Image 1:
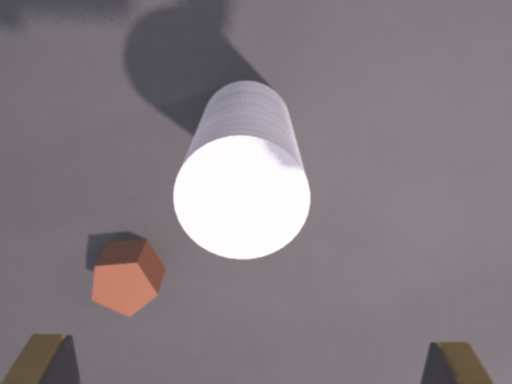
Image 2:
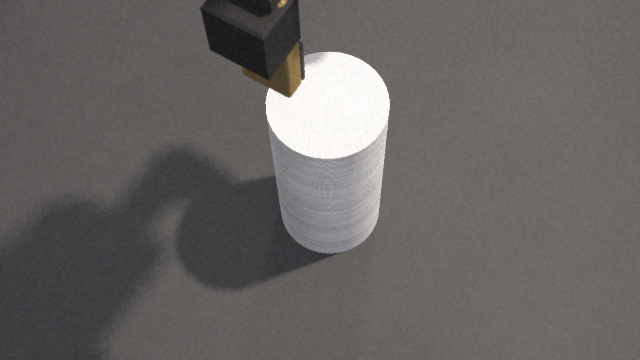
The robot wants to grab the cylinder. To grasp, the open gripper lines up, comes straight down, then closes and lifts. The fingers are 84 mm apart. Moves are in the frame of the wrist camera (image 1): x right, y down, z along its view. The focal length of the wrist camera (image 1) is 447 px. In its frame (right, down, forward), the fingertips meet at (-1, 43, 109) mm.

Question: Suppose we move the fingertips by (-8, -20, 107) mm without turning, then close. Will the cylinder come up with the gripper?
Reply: No

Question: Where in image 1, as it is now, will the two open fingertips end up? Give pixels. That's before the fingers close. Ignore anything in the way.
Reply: (150, 237) and (323, 241)
